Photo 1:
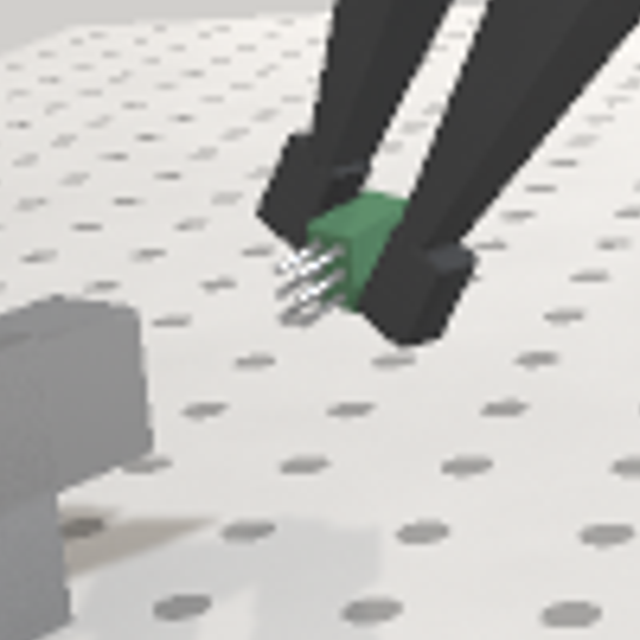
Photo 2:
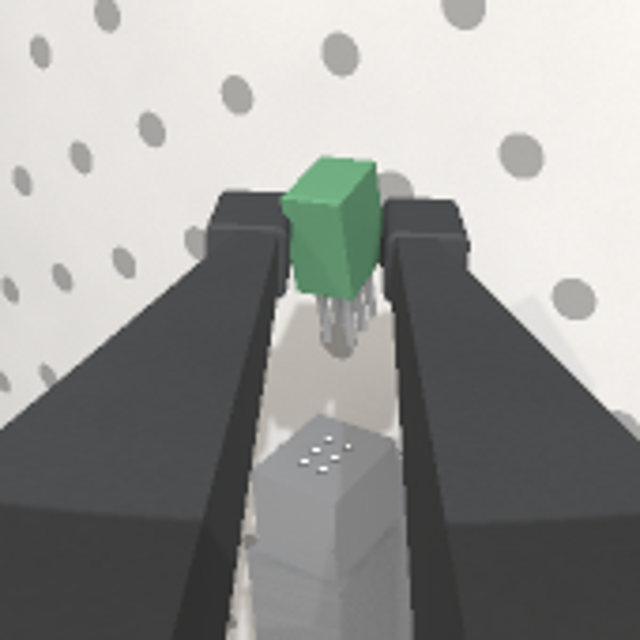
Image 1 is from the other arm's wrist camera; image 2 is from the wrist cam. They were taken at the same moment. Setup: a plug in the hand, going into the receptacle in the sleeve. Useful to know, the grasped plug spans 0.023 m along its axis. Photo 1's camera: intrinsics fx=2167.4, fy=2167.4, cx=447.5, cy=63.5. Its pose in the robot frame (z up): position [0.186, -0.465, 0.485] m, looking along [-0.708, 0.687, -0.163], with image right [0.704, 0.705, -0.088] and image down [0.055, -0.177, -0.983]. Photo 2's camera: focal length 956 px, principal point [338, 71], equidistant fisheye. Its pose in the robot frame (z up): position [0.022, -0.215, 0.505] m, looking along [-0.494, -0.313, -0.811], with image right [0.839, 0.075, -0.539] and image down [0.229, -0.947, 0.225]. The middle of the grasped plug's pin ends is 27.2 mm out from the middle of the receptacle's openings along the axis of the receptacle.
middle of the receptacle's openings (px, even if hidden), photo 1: [104, 372]
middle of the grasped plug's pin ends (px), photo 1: [289, 297]
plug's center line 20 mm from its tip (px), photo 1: [379, 239]
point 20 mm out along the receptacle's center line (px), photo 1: [216, 328]
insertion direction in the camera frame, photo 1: [-0.62, 0.18, -0.76]
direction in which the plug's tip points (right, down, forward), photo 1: [-0.58, 0.32, -0.75]
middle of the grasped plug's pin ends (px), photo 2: [350, 327]
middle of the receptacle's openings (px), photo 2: [325, 455]
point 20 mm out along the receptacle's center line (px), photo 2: [321, 348]
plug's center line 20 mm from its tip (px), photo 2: [332, 201]
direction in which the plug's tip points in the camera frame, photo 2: [0.12, 0.93, 0.35]
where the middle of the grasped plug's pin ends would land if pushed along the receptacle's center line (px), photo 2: [353, 480]
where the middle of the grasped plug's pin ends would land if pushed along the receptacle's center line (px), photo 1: [140, 355]

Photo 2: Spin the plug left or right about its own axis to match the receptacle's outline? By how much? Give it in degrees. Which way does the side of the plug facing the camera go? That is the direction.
Hard to tell from this view: probably between 31° left and 3° left. I'd look again from closer, or from another side.

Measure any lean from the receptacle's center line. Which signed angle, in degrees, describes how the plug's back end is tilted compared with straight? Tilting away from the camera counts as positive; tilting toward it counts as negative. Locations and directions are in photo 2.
-6°

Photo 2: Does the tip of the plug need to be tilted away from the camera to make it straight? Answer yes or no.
no

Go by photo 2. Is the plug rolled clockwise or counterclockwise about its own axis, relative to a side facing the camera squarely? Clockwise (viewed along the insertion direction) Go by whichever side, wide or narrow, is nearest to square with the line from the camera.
clockwise

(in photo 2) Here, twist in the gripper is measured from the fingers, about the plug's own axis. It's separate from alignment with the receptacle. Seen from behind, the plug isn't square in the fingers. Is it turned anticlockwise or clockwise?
clockwise

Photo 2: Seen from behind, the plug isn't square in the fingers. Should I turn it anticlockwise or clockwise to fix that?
anticlockwise

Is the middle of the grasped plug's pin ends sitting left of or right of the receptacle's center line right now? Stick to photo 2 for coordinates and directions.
right

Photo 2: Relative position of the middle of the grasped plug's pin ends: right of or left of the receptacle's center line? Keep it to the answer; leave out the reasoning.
right

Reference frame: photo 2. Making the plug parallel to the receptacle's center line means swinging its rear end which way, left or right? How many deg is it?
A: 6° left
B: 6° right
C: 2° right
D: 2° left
B

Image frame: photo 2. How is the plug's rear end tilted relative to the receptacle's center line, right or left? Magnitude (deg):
left, 6°

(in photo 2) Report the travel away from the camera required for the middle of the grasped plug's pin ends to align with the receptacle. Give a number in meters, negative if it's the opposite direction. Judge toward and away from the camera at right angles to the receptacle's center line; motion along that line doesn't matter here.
0.0064

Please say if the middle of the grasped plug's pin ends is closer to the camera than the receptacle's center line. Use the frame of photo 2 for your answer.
yes
